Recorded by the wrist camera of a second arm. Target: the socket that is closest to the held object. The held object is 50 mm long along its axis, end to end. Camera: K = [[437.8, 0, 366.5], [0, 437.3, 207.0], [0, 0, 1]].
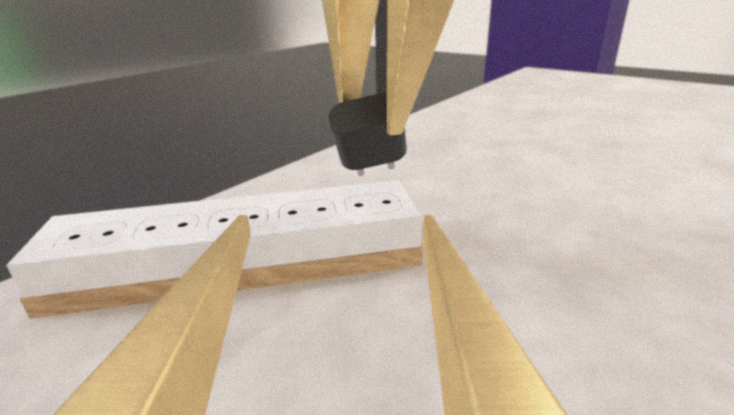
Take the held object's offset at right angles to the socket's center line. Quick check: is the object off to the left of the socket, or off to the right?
It's off to the right.
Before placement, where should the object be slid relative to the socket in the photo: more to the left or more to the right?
It should be slid more to the left.
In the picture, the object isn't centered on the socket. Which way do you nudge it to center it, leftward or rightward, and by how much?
Leftward, 3 mm
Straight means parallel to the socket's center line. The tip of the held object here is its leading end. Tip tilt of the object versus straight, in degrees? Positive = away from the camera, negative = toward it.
+29°
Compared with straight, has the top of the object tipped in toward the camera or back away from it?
It has tipped 29 degrees in toward the camera.
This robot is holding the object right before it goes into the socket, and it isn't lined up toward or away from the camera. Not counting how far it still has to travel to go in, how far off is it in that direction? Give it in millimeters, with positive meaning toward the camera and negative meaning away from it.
+12 mm
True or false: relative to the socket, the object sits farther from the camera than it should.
False
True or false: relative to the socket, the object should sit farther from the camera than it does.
True
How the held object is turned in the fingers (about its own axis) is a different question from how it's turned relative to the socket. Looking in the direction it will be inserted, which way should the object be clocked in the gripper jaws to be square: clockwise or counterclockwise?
Counterclockwise
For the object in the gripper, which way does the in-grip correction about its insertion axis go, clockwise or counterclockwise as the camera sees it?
counterclockwise
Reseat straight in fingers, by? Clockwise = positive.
-36°
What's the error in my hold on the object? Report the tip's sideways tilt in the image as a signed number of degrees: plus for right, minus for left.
6°
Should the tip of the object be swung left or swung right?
It should be swung left.
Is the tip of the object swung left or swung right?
It's swung right.
